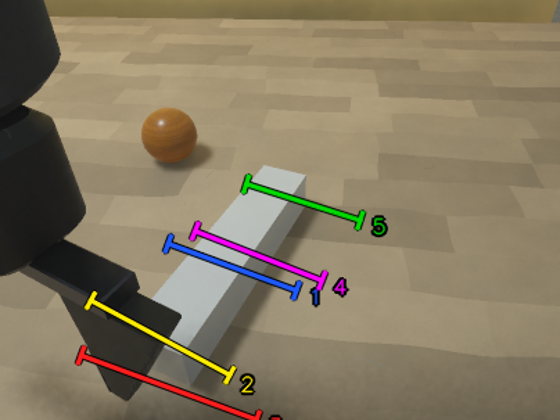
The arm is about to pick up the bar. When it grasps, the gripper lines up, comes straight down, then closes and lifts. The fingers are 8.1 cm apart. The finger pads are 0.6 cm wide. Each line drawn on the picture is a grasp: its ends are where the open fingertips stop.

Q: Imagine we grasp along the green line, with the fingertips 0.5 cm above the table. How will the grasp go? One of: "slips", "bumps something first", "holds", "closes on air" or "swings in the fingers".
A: holds
